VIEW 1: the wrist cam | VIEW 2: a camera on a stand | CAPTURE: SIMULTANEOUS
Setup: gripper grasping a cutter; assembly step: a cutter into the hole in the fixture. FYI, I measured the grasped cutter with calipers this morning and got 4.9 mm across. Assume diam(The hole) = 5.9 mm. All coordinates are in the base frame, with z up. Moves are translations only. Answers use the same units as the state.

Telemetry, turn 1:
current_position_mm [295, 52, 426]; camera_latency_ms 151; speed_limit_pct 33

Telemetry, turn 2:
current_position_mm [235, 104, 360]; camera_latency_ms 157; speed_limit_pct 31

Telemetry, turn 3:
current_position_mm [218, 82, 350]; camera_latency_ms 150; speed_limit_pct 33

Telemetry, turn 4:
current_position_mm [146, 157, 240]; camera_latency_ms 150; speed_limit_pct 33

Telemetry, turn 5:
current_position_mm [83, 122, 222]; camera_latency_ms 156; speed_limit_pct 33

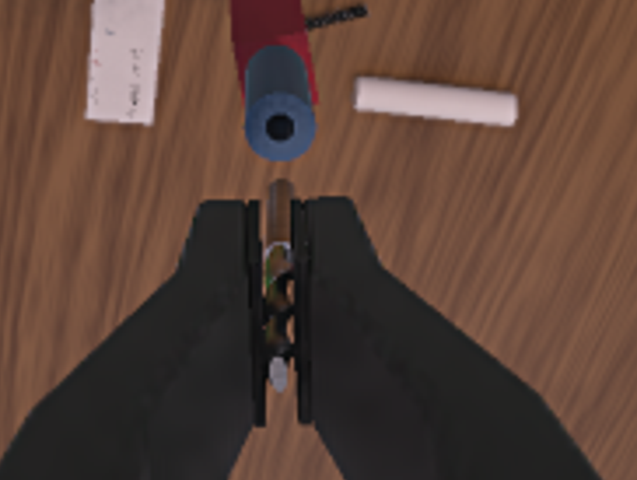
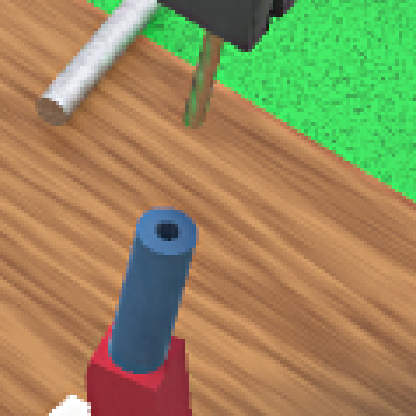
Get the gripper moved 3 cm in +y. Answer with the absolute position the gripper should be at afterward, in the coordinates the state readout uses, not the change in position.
[83, 152, 222]
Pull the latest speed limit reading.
33%
